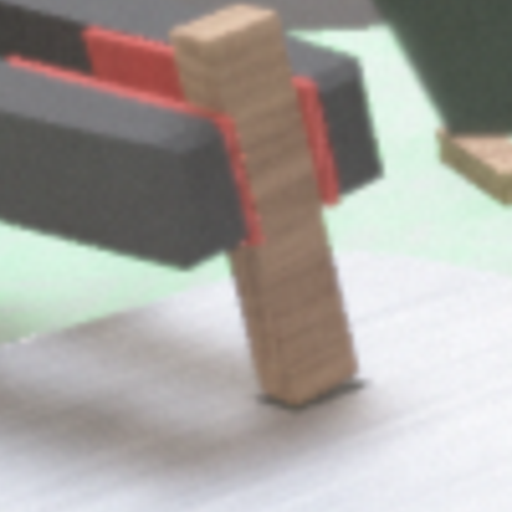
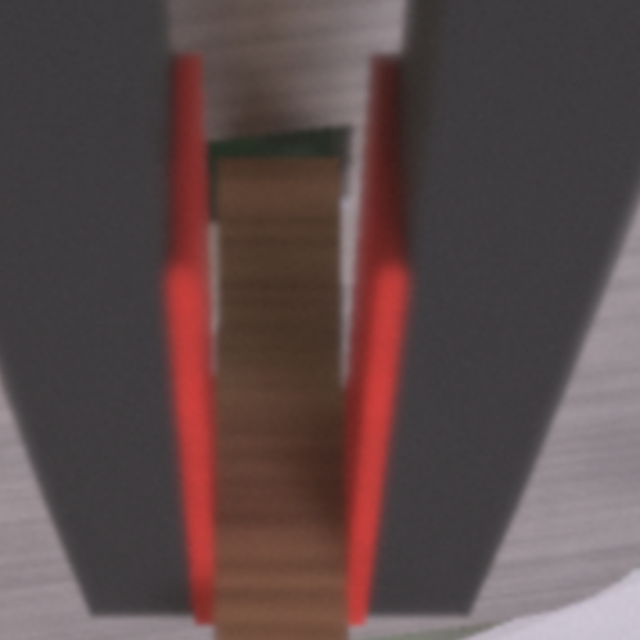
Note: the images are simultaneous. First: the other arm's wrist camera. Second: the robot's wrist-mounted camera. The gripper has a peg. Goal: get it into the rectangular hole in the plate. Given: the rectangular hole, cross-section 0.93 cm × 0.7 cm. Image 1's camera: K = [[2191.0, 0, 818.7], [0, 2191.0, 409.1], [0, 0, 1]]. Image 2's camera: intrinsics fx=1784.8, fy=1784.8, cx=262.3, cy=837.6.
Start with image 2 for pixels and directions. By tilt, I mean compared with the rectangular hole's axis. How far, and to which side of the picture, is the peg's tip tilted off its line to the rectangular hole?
9° to the right
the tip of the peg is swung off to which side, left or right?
right
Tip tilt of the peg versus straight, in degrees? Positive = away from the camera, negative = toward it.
-2°
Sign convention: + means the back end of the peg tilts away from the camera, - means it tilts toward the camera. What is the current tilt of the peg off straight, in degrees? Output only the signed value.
+2
